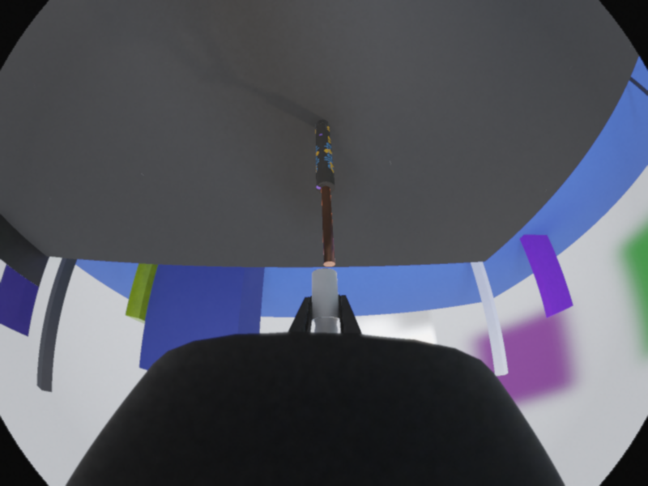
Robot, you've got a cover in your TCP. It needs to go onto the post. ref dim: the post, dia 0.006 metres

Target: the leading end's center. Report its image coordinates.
[324, 273]
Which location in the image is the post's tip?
[329, 264]
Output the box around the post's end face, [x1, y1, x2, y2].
[323, 261, 335, 266]
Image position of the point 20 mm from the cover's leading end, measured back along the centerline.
[325, 310]
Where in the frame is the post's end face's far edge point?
[329, 266]
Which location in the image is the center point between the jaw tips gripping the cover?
[325, 301]
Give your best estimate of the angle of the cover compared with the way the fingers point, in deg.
43
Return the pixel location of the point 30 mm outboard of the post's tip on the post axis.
[331, 319]
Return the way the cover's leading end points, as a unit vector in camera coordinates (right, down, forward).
[-0.03, -0.85, 0.52]
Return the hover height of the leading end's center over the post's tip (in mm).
5.7
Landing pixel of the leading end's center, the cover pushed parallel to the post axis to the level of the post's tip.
[323, 263]
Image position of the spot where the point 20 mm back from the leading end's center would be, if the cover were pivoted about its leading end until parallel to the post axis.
[325, 310]
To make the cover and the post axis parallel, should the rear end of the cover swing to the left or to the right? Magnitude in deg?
0°
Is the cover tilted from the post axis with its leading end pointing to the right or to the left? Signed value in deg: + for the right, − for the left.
0
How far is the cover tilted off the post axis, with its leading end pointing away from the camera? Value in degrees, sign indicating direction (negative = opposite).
0
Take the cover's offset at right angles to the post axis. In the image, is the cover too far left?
Yes
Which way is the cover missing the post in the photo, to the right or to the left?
It's missing it to the left.
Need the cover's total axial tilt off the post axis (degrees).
0
